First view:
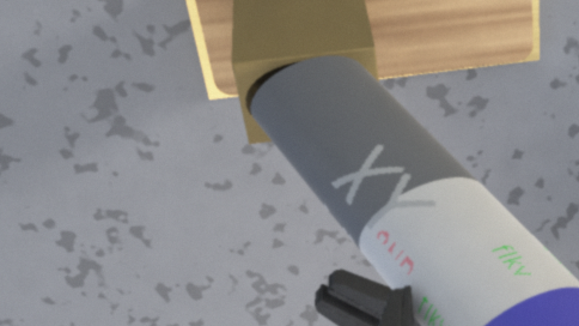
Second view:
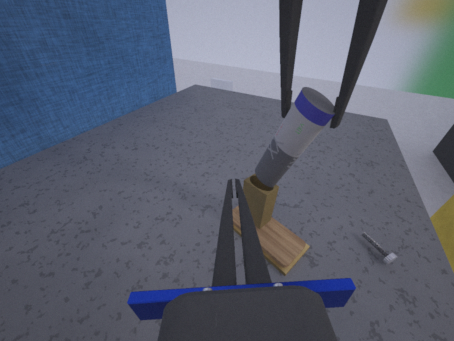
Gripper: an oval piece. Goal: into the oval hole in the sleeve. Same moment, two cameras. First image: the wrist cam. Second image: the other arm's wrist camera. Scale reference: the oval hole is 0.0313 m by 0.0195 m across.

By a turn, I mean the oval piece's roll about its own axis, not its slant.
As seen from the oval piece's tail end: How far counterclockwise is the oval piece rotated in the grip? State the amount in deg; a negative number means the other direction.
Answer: -2
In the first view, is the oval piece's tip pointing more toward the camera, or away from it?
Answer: away
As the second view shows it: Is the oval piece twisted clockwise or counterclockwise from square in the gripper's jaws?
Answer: clockwise
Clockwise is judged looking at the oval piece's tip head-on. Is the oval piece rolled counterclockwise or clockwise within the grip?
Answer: counterclockwise
